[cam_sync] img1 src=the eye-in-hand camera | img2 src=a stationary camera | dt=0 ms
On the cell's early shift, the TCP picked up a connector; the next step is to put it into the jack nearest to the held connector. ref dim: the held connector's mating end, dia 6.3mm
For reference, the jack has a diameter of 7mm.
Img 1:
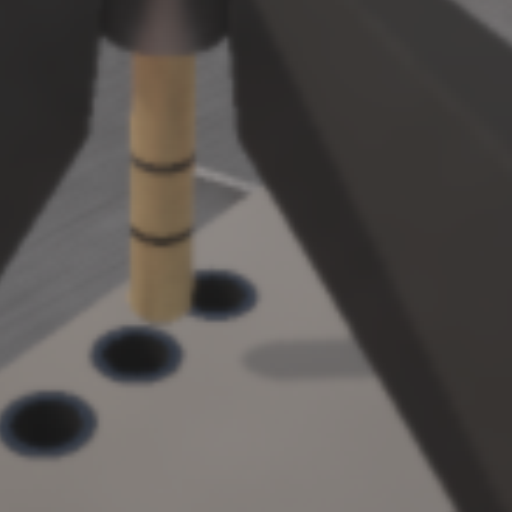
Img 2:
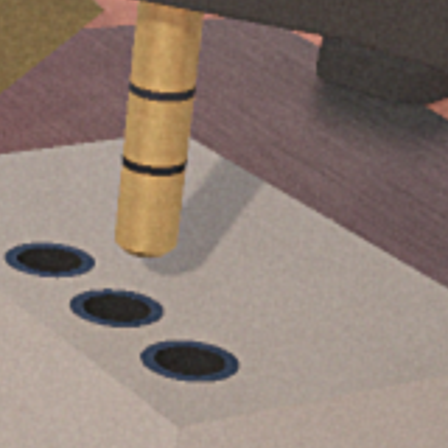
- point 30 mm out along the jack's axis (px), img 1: (140, 78)
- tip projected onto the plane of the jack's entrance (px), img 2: (138, 303)
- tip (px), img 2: (144, 249)
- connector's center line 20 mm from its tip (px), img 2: (165, 56)
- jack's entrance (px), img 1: (136, 354)
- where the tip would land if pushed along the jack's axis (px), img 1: (159, 364)
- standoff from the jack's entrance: 6 mm
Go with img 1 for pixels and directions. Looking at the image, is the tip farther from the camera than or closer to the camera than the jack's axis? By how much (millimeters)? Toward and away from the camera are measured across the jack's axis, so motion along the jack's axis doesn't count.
closer, 2 mm
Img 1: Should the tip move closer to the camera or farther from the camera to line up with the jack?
farther
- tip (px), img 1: (160, 311)
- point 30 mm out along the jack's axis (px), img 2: (146, 18)
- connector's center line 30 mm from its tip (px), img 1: (164, 29)
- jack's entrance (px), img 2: (116, 308)
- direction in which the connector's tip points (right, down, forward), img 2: [-0.04, 0.87, 0.49]
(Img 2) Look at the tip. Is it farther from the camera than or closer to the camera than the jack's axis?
farther
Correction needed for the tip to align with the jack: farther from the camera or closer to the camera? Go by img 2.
closer
